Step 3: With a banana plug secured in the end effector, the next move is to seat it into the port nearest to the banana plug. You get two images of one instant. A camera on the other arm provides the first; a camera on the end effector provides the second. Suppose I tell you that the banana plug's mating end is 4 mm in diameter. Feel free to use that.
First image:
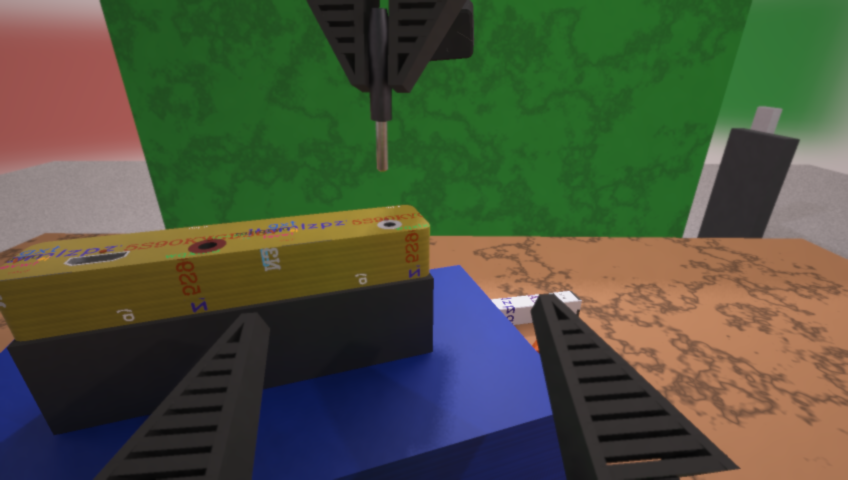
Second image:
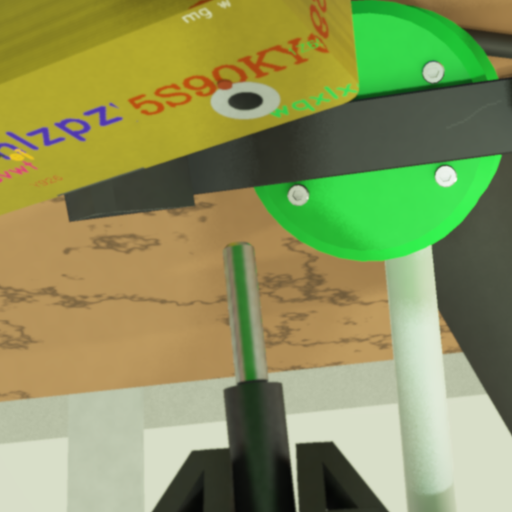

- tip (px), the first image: (382, 170)
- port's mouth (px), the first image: (389, 224)
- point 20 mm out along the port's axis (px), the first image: (387, 172)
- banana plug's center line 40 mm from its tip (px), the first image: (379, 45)
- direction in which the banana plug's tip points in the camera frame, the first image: [-0.03, 0.86, 0.51]
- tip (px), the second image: (237, 244)
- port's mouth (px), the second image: (245, 101)
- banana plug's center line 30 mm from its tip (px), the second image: (263, 487)
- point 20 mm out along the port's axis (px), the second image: (252, 239)
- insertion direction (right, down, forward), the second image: [-0.07, -0.94, 0.34]
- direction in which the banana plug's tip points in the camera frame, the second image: [-0.12, -0.97, 0.23]
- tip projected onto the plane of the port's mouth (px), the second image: (231, 101)
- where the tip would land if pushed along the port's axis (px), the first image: (384, 224)

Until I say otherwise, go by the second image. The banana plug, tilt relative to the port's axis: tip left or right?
left

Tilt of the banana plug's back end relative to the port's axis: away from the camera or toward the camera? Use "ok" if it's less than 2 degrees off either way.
away

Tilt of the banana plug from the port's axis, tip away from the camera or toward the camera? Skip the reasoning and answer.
toward

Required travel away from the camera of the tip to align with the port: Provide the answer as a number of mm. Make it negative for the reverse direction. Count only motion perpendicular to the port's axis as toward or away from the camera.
0.1

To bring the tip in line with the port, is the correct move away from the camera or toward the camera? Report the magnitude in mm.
away, 0.1 mm

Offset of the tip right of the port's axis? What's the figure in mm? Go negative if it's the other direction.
-1.9

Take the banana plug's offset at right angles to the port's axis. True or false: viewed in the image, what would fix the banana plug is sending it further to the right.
True
